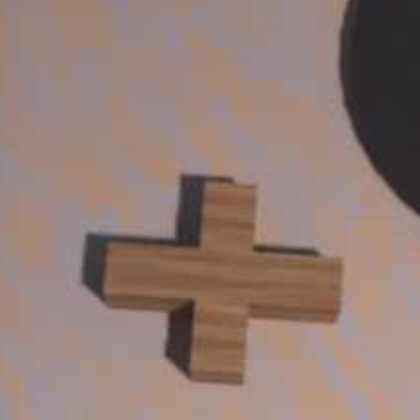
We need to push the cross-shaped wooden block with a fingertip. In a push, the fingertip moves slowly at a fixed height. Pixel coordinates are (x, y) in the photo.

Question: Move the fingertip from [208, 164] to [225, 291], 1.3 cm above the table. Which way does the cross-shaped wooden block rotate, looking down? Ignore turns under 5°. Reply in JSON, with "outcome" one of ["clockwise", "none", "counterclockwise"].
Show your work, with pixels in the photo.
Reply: In the photo, it goes mostly down.
The center of mass is at [224, 283].
The push's line passes through the center of mass.
Pushing down, through the center of mass, slides it with almost no turn.
Answer: {"outcome": "none"}
